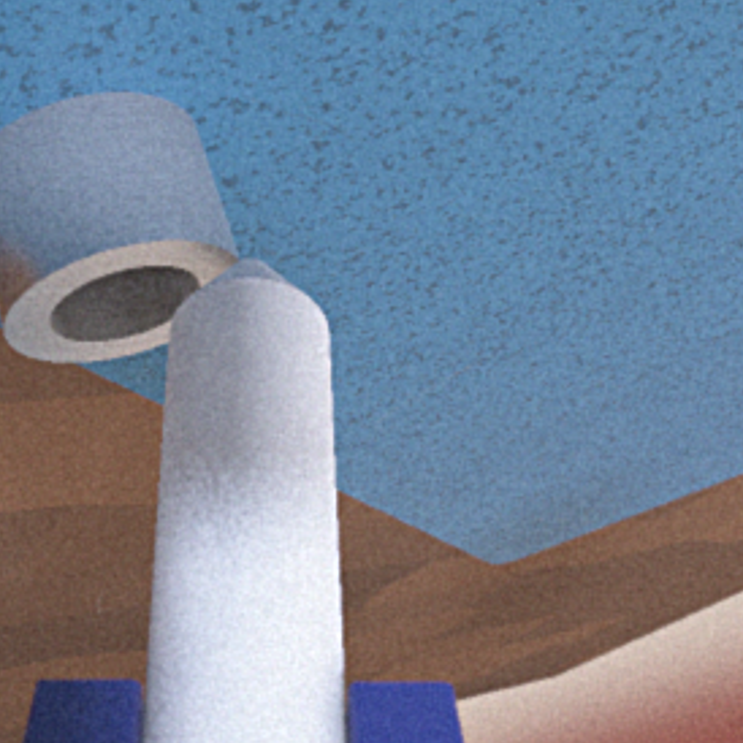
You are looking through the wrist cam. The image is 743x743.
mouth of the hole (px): (125, 305)
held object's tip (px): (250, 271)
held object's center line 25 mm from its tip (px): (248, 437)
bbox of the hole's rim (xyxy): [50, 265, 200, 342]
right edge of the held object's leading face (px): (267, 269)
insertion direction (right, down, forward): [-0.29, -0.90, 0.33]
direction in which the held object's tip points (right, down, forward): [0.00, -0.75, 0.66]
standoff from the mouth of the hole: 1.1 mm
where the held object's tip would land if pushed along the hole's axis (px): (247, 263)

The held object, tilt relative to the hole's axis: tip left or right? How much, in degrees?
14° right

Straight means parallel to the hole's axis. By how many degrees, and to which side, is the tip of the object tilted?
14° to the right

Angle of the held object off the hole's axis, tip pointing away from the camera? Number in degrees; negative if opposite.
23

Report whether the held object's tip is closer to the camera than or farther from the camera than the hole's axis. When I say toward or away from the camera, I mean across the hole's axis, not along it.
closer

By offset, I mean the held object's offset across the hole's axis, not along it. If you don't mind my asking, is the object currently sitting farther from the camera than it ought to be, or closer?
closer
